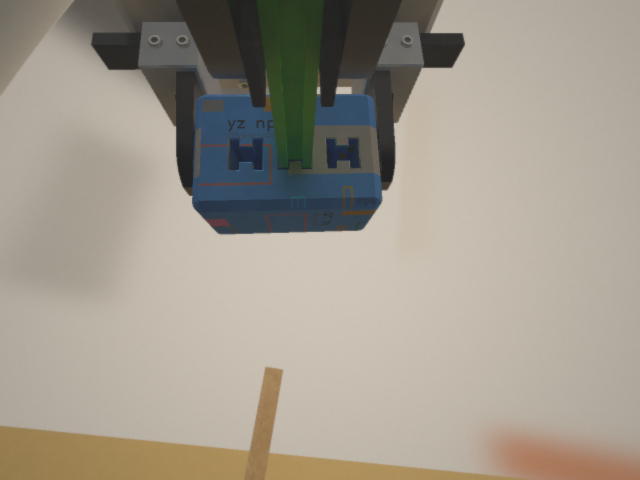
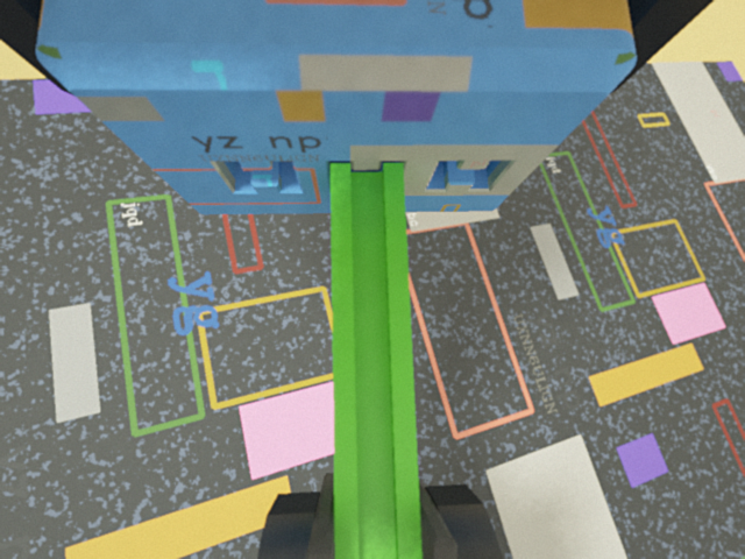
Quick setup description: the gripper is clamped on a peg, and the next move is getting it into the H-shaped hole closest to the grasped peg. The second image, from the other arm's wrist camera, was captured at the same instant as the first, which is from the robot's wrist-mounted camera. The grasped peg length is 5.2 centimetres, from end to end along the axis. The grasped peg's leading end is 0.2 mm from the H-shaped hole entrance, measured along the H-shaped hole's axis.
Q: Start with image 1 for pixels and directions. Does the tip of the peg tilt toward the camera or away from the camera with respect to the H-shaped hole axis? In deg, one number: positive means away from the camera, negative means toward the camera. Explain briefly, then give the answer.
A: If it were straight, the peg would be seen about 27° from end-on
It's seen about 27° from end-on
Its tail end leans 27 - 27 = 0°
Answer: 0
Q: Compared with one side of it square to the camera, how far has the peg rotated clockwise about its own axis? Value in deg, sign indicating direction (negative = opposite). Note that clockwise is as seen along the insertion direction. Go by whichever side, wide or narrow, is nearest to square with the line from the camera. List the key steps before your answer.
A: Across its tip, its midline runs from (279, 153) to (310, 152)
Square to the camera, that would run from (279, 153) to (310, 152)
So it's rolled about 0°
Answer: 0
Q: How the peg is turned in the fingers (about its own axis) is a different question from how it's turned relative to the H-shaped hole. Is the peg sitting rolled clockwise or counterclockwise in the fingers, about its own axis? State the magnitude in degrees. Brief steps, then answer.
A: Across its tip, its midline runs from (279, 153) to (310, 152)
Square in the fingers, that would run from (279, 153) to (310, 152)
So it's rolled about 0°
Answer: 0°
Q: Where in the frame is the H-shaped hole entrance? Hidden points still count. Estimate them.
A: (294, 153)
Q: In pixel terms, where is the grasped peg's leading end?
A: (294, 152)
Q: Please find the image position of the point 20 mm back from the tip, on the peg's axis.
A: (293, 107)
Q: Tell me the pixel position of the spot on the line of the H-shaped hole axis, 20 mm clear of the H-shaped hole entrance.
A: (293, 108)
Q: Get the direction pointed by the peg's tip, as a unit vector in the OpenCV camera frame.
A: [-0.06, 0.22, 0.97]
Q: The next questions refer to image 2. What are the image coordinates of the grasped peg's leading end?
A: (365, 178)
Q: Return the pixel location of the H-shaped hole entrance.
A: (365, 178)
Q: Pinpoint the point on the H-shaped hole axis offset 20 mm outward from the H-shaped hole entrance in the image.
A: (369, 340)
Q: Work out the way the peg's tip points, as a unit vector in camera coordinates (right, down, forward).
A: [-0.03, -0.98, 0.18]
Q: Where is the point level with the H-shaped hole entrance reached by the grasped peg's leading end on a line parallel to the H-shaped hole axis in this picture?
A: (365, 177)
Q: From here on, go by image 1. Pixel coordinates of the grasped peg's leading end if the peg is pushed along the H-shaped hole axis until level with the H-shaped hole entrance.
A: (295, 153)
